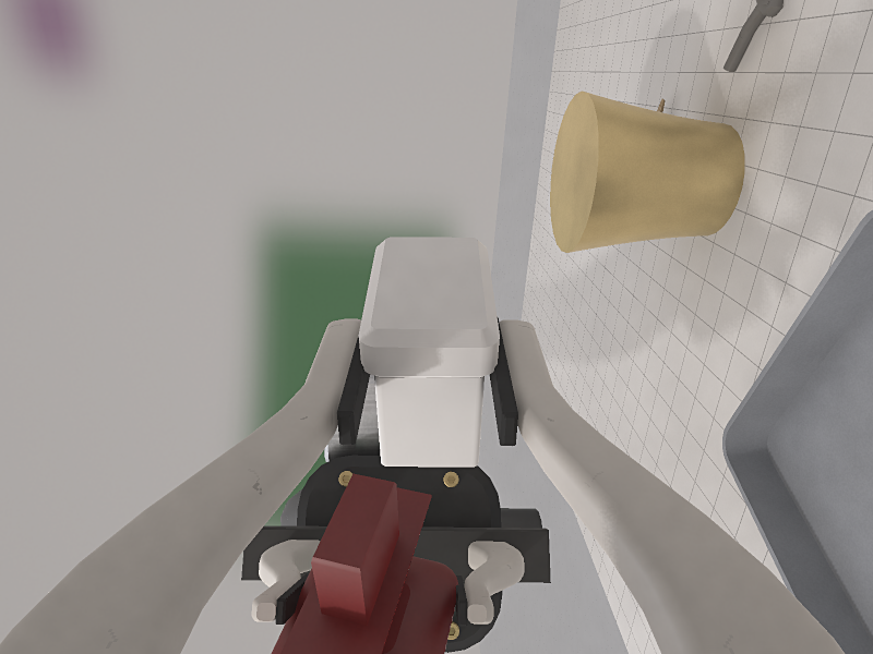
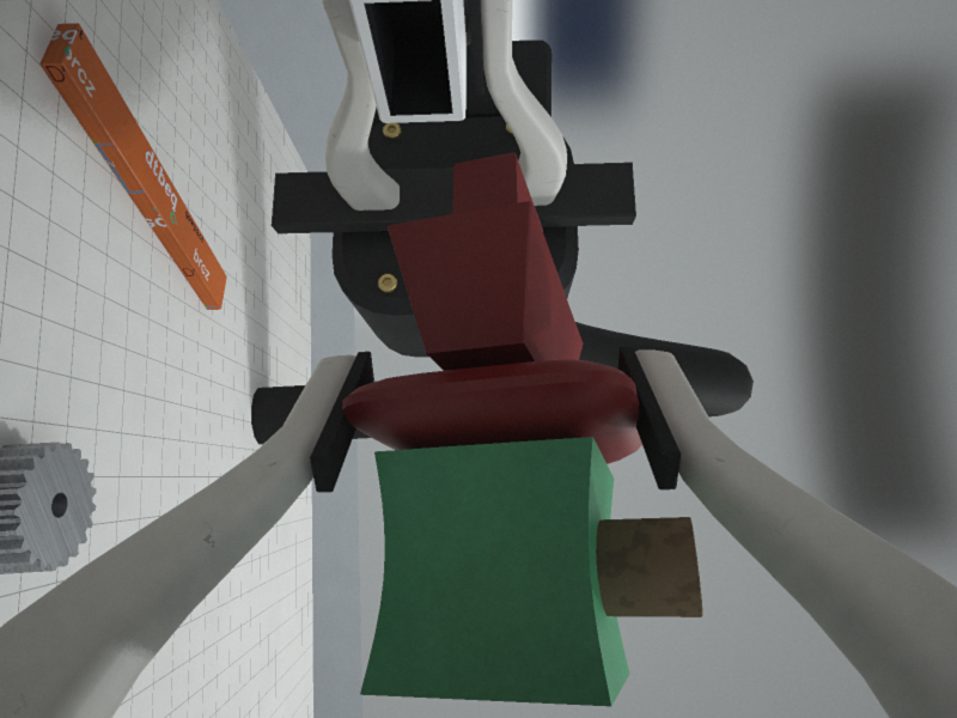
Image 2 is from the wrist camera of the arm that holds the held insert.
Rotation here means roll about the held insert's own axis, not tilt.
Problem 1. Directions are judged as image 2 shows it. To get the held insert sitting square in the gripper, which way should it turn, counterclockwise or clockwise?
Clockwise
